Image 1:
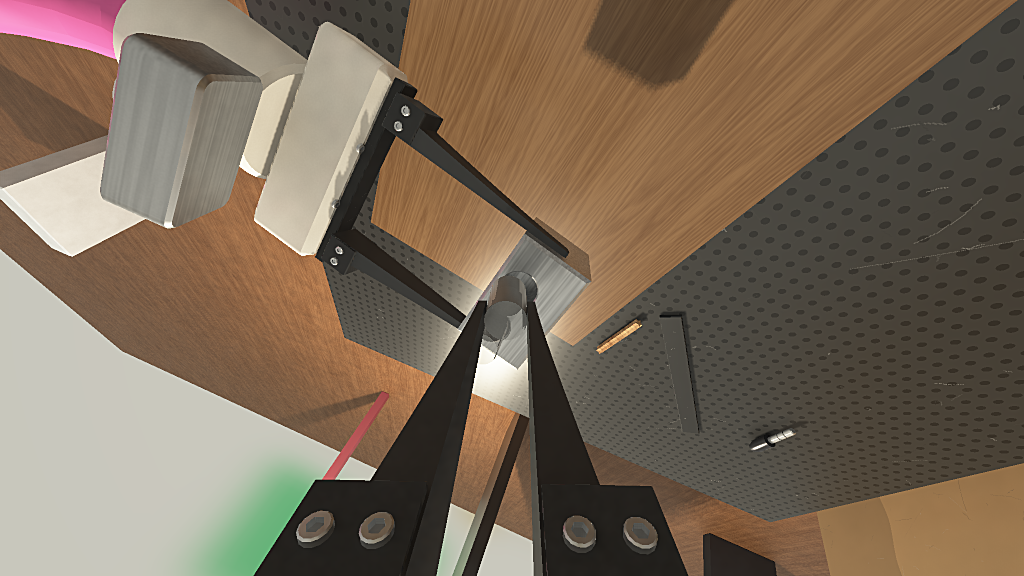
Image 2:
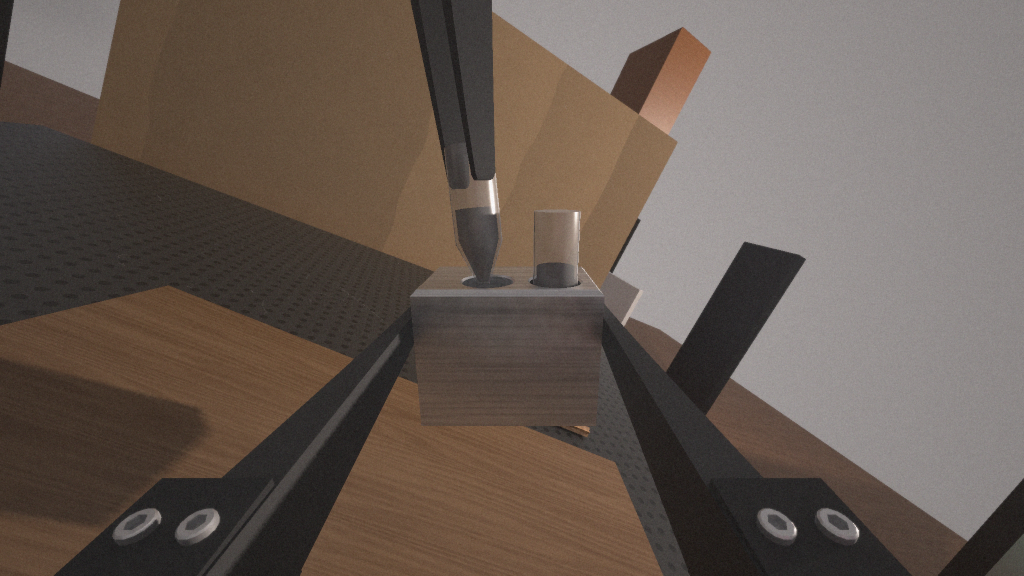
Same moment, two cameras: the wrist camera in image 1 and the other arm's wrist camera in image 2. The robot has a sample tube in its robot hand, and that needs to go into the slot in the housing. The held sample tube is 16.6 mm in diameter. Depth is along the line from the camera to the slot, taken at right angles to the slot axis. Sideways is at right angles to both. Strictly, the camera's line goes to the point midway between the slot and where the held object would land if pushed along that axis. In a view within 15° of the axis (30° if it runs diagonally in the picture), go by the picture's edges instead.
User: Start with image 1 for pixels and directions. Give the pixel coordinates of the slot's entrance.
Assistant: (518, 290)

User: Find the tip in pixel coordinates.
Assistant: (509, 282)

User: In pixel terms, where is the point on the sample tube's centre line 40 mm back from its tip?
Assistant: (506, 313)

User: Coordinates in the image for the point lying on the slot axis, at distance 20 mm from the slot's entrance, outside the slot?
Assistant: (511, 305)

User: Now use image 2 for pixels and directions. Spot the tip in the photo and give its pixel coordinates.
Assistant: (483, 283)

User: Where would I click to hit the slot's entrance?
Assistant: (487, 280)

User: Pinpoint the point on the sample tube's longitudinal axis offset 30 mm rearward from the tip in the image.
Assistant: (474, 198)

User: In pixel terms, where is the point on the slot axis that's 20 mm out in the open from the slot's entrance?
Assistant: (486, 227)

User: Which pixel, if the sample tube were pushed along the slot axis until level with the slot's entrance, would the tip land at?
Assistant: (483, 285)

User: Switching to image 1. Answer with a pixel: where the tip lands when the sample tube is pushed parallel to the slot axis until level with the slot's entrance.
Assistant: (509, 281)

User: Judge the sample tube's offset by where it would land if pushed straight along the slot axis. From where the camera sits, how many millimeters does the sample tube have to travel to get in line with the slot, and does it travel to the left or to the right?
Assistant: 6.0 mm, to the right

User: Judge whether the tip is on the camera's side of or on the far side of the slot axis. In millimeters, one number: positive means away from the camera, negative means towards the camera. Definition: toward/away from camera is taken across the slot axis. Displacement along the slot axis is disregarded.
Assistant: -1.9

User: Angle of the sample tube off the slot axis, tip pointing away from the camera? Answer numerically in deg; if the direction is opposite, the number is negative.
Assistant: 4

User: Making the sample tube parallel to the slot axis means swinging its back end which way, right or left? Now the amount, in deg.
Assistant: Left, 7°
